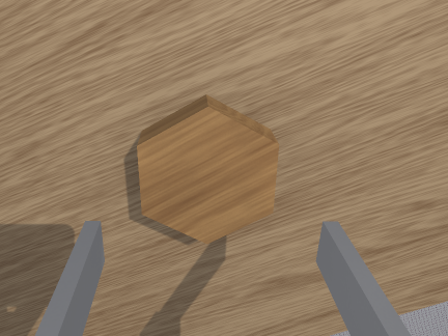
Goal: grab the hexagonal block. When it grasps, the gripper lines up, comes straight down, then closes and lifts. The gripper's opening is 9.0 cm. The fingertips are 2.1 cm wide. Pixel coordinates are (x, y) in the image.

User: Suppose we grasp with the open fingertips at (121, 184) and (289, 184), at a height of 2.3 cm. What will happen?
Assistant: The fingers miss it, and close on air.
